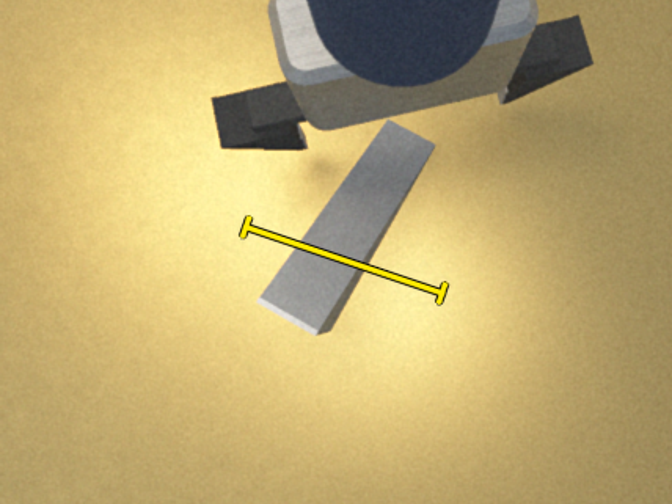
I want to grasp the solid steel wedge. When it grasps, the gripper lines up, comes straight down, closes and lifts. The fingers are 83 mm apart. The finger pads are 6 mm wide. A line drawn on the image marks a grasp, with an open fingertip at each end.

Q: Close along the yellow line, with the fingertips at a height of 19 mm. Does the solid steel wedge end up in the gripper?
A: Yes.
